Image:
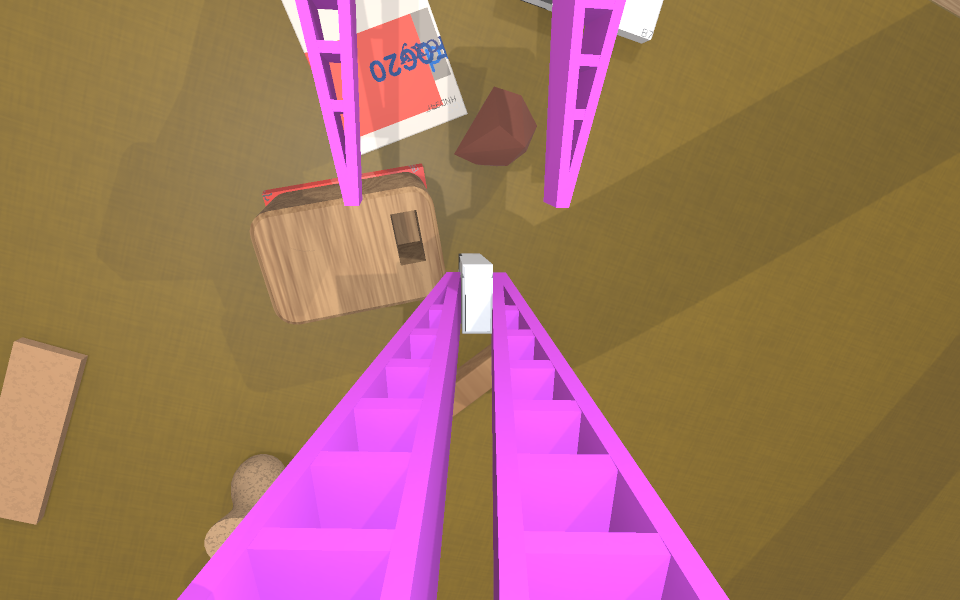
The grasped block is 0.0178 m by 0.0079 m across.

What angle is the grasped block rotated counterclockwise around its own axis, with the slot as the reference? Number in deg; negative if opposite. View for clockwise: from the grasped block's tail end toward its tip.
-10.2
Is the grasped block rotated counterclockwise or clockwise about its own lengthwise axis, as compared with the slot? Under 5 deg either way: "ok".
clockwise
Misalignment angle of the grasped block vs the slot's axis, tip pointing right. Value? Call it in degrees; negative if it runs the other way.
2.3
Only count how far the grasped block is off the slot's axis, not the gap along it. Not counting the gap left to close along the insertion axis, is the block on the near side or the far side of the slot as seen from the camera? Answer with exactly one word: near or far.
far
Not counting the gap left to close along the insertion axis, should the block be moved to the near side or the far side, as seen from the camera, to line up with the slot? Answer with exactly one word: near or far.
near
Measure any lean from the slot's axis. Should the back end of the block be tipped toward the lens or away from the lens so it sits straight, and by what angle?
Away from the lens, 15.4°
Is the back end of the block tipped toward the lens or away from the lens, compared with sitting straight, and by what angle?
Toward the lens, 15.4°
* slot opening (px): (408,238)
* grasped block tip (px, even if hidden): (469,277)
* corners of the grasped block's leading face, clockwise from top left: (460,255), (477,255), (477,298), (460,298)
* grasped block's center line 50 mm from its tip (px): (475,292)
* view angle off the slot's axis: 14.9 deg
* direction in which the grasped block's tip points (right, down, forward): [-0.05, -0.13, 0.99]
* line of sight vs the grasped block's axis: 5.5 deg
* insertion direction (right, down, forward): [-0.18, -0.36, 0.91]
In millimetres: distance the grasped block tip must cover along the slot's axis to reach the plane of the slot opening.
Hard to tell when looking along the axis: probably 0 to 9 mm. A side view would settle it.
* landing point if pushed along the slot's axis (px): (467,273)
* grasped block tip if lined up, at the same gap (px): (409,240)
